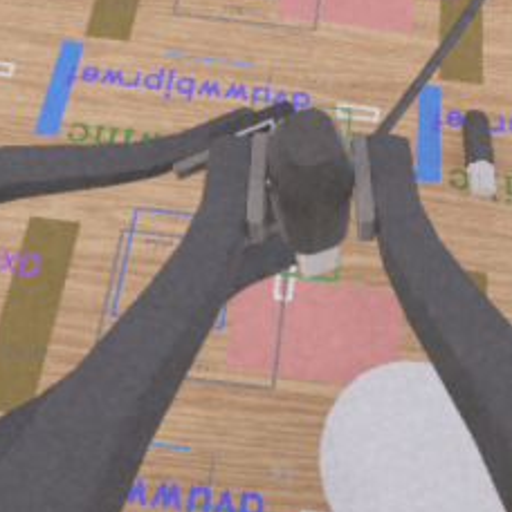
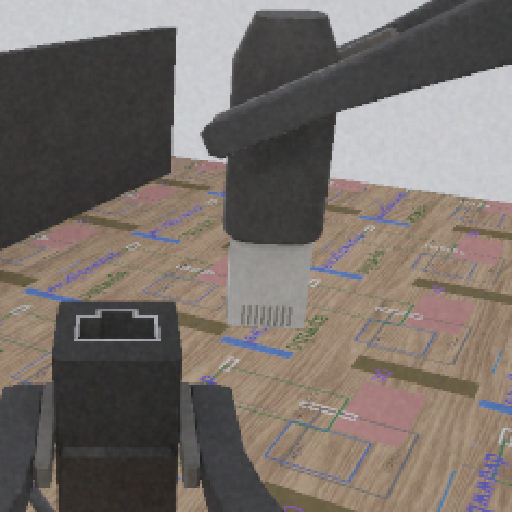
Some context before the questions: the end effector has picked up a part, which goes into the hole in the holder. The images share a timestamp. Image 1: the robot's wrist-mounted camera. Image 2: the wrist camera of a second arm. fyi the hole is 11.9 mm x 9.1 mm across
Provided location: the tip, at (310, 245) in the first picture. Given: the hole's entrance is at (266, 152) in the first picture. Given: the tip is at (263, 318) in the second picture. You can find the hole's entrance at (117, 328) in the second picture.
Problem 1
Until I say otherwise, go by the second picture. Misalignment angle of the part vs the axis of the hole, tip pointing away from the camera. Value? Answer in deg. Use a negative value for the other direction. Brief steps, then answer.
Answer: Tip at (263, 318)
30 mm back along its center line: (280, 130)
If it were straight, that would be at (280, 130)
The difference has a component of 0.0 px toward the camera
At about 2.08 px/mm, that's 0.0 / 2.08 = 0.0 mm
Its rear end leans asin(0.0 / 30) = 0° that way
Answer: 0
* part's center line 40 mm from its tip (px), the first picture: (309, 153)
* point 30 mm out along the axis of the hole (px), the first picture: (258, 77)
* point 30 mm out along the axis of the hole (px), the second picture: (117, 144)
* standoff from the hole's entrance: 2.3 mm
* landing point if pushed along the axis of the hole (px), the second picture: (262, 330)
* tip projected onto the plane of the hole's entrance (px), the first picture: (310, 249)
